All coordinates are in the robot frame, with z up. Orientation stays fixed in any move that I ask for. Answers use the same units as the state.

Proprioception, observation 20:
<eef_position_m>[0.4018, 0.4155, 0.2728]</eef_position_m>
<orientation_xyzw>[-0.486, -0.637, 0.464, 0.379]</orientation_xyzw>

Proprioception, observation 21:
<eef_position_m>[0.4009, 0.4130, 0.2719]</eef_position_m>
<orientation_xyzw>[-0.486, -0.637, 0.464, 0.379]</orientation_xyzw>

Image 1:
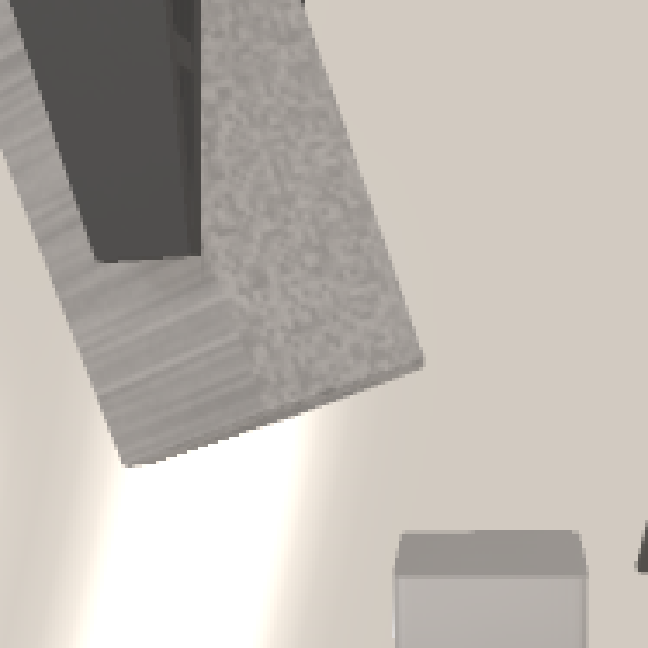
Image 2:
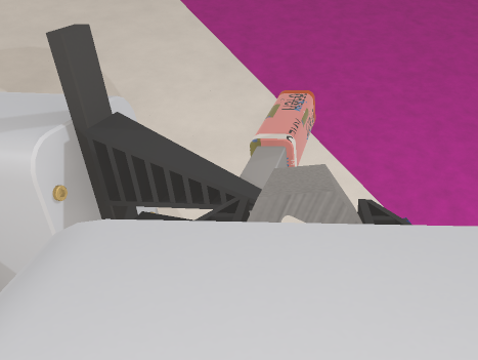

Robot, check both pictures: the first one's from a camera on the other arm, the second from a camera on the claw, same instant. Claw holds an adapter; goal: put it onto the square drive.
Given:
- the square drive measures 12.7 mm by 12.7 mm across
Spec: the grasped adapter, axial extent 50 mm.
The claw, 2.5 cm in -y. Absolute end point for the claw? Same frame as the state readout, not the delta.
[0.4009, 0.3880, 0.2719]
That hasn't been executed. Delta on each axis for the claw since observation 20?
[-0.0009, -0.0025, -0.0009]
